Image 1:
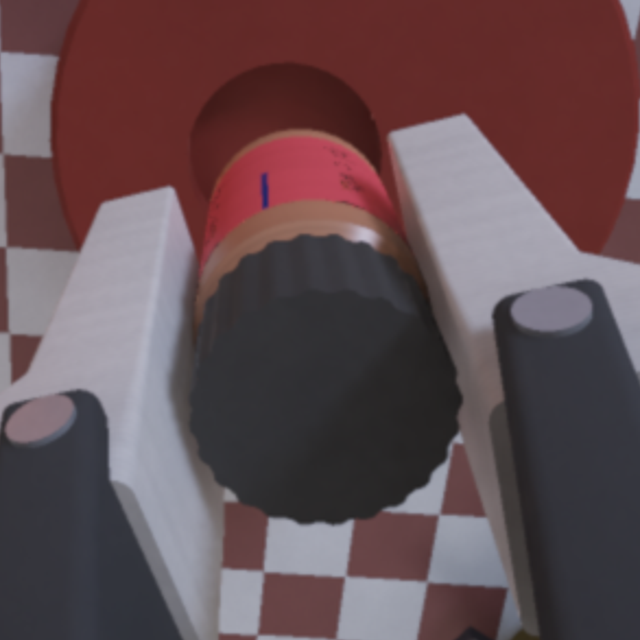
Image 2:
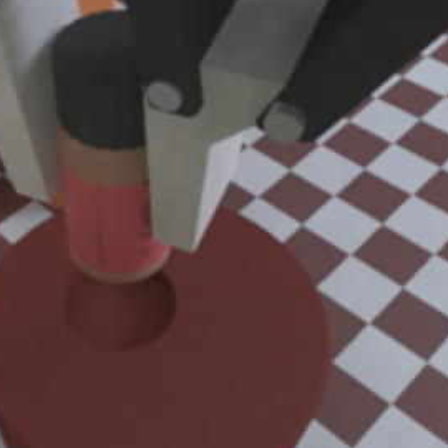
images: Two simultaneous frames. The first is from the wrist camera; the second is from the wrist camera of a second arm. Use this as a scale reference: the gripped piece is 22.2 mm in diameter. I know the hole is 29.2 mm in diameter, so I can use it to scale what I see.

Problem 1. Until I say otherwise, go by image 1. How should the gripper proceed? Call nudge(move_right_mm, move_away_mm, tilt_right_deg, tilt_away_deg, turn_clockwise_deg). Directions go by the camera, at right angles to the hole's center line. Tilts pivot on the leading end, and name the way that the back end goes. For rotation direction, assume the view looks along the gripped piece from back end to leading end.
nudge(-0.9, -0.7, 0, 0, 0)
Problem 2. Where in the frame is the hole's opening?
x=284, y=161
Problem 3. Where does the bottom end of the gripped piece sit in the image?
x=297, y=211
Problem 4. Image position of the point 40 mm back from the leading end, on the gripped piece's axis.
x=317, y=356
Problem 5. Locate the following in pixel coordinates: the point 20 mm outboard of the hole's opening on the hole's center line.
x=288, y=201
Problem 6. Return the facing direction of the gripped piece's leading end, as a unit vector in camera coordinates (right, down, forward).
[0.01, -0.38, 0.92]
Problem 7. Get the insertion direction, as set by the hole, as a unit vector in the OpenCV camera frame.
[0.01, -0.38, 0.92]
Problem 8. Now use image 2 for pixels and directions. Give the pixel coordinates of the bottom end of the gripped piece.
x=119, y=248
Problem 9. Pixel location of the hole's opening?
x=118, y=300
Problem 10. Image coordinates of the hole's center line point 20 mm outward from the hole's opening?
x=118, y=250
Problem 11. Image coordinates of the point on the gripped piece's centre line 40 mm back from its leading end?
x=118, y=97
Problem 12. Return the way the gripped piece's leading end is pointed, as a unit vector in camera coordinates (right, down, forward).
[0.05, 0.57, 0.82]
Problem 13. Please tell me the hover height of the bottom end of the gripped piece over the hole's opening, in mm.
22.2 mm
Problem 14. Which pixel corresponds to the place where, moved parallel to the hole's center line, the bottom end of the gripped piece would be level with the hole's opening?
x=120, y=304
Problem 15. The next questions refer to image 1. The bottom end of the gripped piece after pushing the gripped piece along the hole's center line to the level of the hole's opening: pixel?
x=290, y=165
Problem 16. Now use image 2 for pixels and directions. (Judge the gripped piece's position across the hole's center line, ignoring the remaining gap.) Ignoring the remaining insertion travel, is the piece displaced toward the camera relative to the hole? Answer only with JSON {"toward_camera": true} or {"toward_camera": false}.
{"toward_camera": true}
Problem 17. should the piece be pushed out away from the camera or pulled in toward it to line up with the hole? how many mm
pushed out away from the camera, 1.1 mm
